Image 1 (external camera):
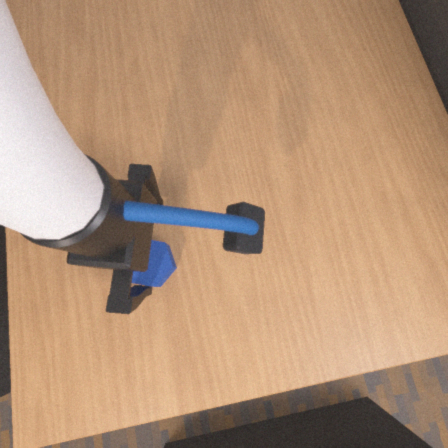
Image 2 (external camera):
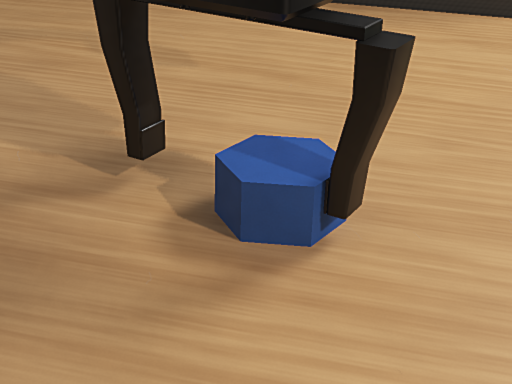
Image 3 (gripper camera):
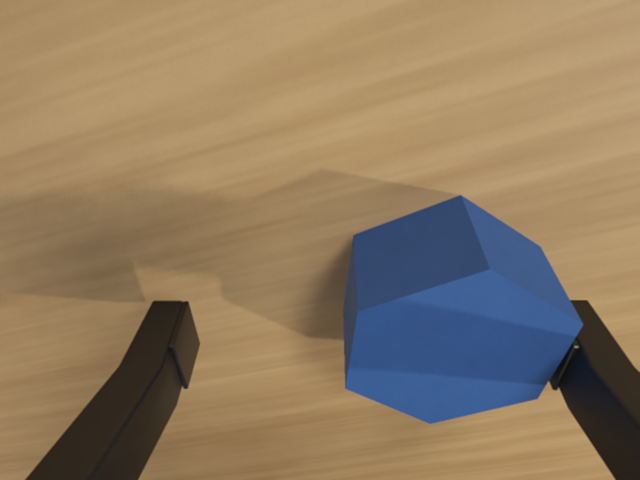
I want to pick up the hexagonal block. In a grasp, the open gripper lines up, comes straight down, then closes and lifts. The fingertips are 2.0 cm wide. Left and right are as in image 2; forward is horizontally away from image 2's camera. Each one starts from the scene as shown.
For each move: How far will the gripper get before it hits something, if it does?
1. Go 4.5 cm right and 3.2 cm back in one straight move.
About 4.7 cm
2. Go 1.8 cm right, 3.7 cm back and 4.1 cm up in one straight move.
All the way
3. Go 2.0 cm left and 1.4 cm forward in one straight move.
About 0.1 cm
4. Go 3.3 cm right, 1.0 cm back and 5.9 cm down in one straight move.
About 1.9 cm
